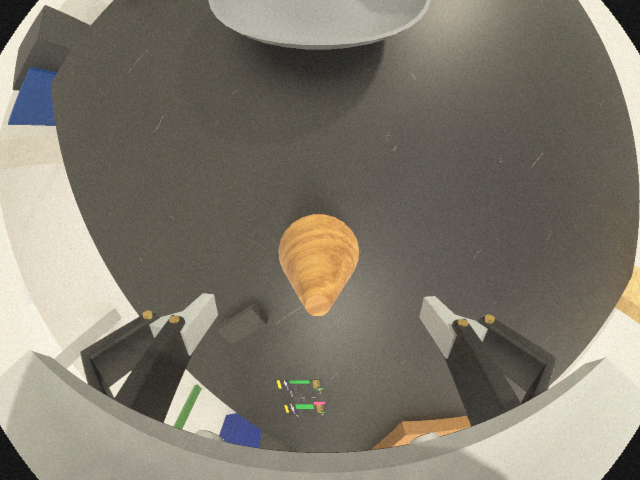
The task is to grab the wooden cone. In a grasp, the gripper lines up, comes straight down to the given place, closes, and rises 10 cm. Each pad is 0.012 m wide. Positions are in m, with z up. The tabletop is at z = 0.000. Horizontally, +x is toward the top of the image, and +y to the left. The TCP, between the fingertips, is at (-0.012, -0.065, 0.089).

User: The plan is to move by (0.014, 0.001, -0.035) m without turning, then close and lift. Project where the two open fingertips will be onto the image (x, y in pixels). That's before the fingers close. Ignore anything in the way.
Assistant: (233, 255) and (401, 257)

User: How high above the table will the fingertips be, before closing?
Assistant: 0.053 m

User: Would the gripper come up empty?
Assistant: Yes.

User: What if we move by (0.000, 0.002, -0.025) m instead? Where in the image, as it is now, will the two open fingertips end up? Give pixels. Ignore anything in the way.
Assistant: (229, 283) and (402, 285)

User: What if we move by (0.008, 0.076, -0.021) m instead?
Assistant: (134, 267) and (273, 277)

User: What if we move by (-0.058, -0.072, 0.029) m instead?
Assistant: (358, 426) and (507, 390)

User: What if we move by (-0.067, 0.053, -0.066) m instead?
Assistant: (206, 325) and (316, 334)

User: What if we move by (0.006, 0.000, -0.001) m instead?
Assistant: (213, 294) and (422, 296)

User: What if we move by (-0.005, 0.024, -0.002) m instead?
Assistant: (181, 306) and (373, 316)

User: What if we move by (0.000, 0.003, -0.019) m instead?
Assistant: (224, 287) and (404, 290)
